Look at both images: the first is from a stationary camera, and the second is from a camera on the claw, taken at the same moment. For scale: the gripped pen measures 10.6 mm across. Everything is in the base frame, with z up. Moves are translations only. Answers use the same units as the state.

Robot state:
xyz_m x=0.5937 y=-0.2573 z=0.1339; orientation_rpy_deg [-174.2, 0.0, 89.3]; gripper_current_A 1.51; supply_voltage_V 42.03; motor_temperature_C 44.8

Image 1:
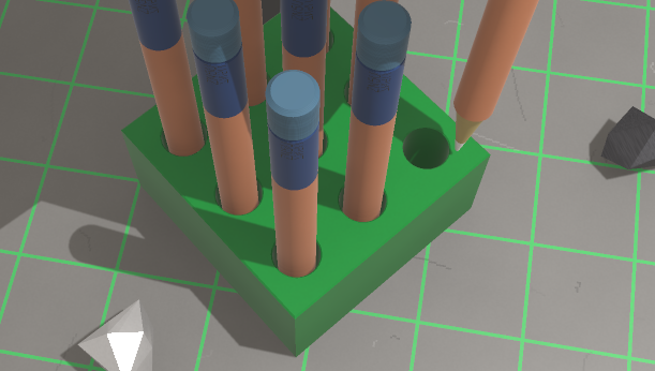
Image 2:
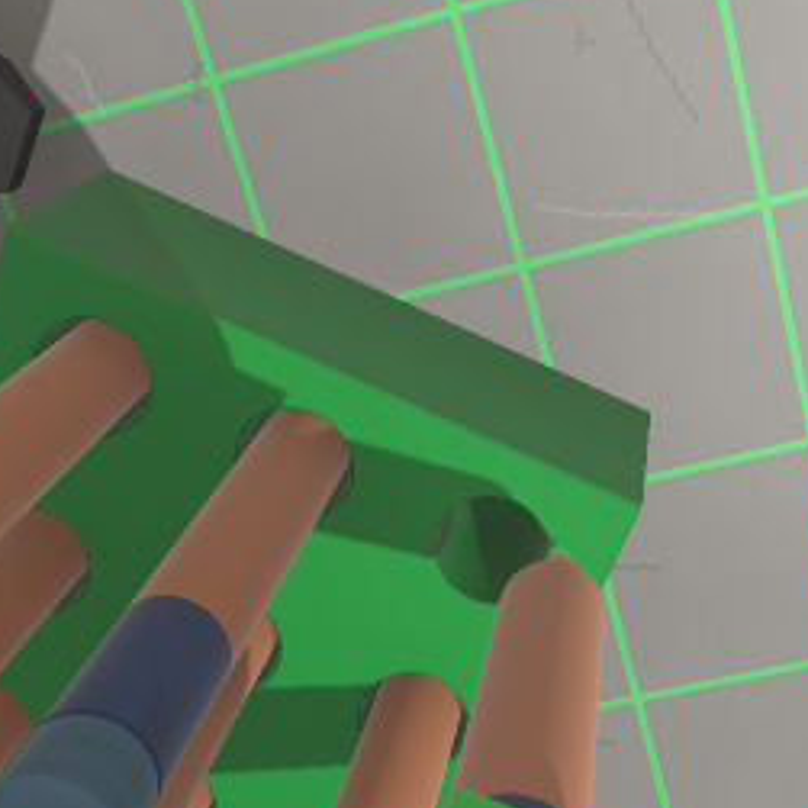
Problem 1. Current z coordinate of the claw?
0.1339 m

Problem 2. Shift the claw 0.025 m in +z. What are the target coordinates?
x=0.5937 y=-0.2573 z=0.1589
